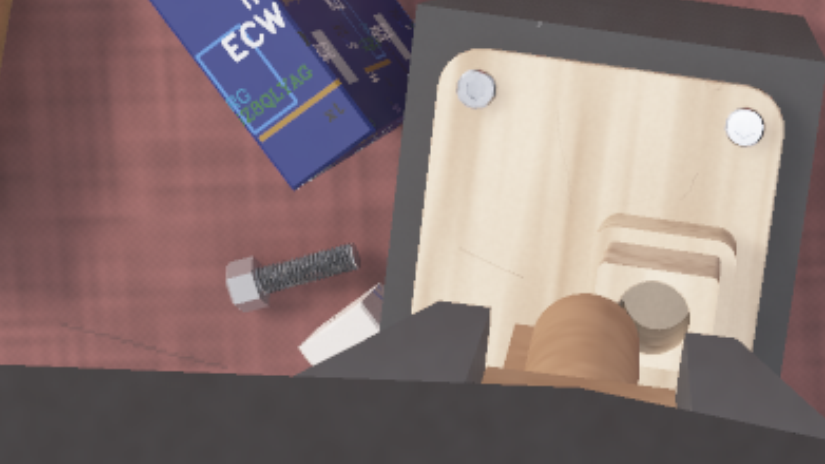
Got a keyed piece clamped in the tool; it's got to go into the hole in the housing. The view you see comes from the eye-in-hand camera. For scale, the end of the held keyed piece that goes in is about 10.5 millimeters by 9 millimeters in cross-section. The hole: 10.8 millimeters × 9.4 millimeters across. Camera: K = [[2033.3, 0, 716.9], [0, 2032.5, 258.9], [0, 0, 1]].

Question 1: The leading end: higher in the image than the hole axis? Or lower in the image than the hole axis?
Higher
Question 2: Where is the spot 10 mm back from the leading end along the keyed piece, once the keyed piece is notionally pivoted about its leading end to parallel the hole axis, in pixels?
(574, 373)
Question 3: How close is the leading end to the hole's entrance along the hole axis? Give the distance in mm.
Unclear from nearly end-on: about 75 to 101 mm. A side view would help.
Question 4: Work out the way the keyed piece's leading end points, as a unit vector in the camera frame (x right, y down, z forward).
[-0.03, -0.21, 0.98]
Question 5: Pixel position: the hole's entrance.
(652, 318)
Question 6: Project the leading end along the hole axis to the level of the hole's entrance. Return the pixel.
(640, 200)
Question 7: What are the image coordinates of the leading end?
(585, 346)
